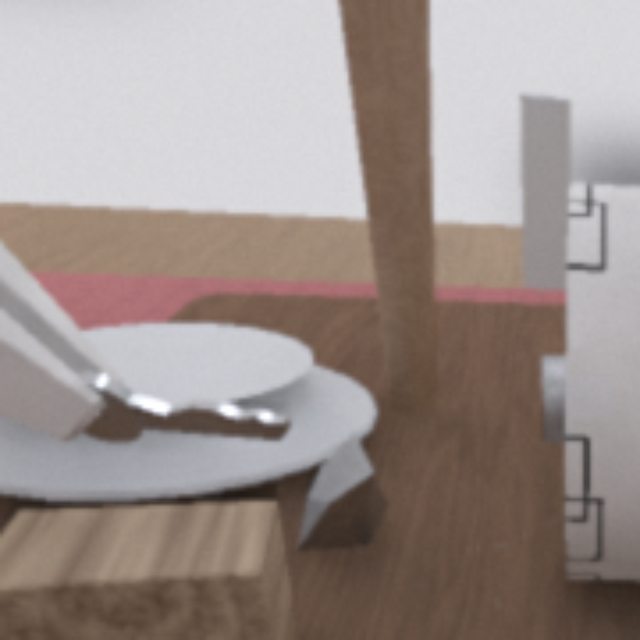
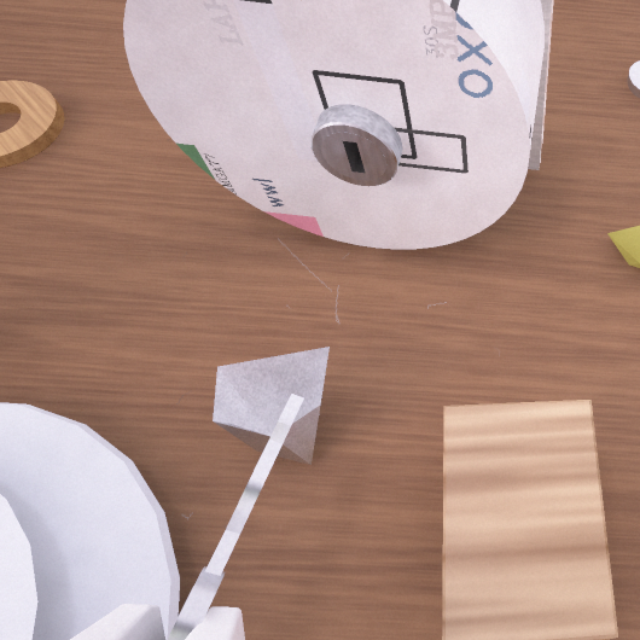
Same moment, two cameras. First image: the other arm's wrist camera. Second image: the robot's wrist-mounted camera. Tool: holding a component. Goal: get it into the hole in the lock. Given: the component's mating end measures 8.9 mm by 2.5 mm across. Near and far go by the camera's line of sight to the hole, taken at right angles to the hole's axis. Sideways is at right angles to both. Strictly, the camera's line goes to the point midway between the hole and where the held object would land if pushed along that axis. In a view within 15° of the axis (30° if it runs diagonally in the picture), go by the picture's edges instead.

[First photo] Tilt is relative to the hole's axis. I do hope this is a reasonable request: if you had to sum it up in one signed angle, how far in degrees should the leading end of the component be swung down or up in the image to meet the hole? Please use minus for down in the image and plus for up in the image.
+3.0°

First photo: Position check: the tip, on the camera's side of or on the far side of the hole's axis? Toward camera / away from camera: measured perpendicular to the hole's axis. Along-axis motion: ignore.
Far side

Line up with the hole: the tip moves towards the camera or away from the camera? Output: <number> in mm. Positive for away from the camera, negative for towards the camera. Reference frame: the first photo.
-2.4

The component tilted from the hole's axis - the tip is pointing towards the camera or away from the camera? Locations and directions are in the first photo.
Towards

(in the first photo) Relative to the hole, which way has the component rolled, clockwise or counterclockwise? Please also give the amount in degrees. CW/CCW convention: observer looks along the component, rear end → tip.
Clockwise, 24.2°

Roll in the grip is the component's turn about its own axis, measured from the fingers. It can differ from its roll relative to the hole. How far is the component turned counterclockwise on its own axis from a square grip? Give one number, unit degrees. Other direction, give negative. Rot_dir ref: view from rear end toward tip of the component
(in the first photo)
-24.3

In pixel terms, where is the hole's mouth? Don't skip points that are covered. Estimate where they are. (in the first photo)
(543, 398)

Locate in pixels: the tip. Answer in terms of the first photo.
(287, 424)

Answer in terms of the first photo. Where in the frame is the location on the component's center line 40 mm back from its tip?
(113, 409)

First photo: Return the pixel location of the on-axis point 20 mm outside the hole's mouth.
(454, 395)

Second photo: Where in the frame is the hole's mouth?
(354, 157)

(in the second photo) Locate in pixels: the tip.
(297, 397)

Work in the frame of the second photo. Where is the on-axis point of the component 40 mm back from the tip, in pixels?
(196, 608)

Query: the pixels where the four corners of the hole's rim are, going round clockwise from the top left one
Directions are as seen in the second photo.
(342, 140), (356, 142), (365, 173), (352, 171)

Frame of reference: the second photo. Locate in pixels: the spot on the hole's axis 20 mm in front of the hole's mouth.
(332, 224)

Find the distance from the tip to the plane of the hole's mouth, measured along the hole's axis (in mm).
57.4 mm

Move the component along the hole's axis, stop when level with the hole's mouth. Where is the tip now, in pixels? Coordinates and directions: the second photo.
(363, 181)

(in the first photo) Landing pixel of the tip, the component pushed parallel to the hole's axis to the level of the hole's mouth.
(543, 432)

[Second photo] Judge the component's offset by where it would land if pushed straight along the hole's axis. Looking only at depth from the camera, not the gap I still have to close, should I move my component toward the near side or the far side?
Toward the near side.

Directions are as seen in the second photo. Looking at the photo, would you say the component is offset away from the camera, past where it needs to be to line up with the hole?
Yes
